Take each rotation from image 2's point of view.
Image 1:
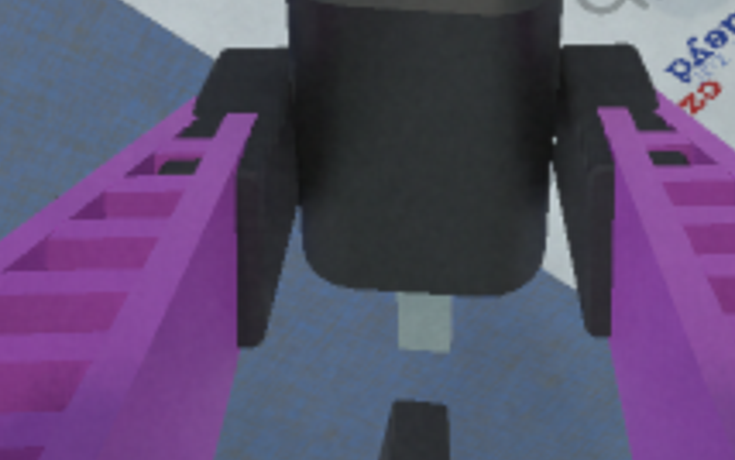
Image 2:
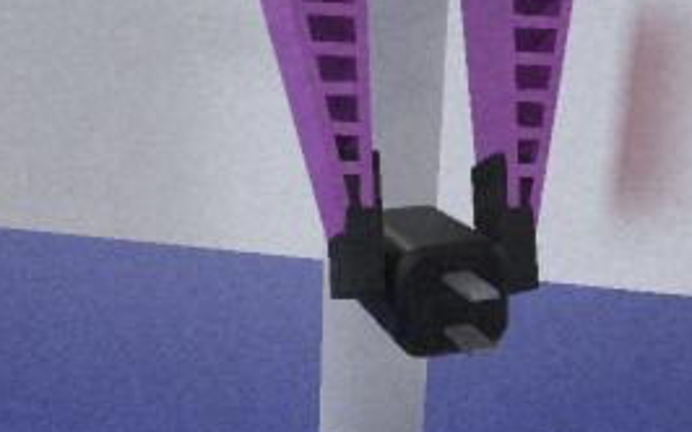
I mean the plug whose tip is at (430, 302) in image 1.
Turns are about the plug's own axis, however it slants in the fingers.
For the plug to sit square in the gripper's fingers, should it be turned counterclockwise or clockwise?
clockwise
